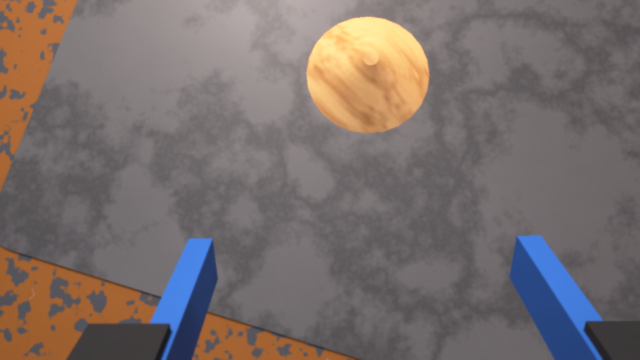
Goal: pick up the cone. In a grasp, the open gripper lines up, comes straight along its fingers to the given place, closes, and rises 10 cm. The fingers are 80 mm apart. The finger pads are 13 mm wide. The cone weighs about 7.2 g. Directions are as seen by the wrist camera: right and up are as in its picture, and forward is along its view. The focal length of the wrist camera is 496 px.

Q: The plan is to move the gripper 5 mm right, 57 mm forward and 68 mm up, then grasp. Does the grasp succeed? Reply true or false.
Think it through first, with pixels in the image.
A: Open fingertips: (261, 59) and (468, 56)
Their height above the table: 14 mm
Way in: clear.
The fingers overlap it by 4 mm from their tips.
They meet a corner or a slope.
That's too steep for friction to hold.
Answer: false
